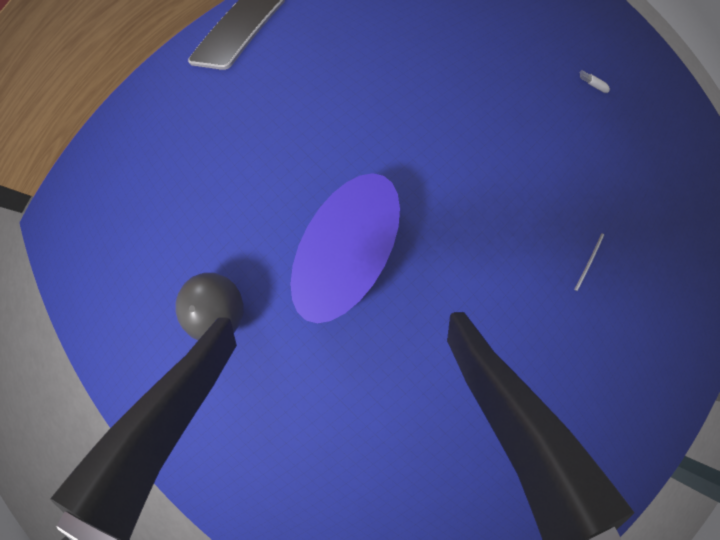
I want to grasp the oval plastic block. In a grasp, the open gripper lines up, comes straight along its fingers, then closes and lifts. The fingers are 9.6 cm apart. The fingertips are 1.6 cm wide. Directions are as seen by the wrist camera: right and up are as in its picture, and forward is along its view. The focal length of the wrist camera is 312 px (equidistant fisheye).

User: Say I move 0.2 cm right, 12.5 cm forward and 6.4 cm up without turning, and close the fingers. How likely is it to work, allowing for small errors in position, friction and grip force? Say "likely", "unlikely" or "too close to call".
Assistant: likely
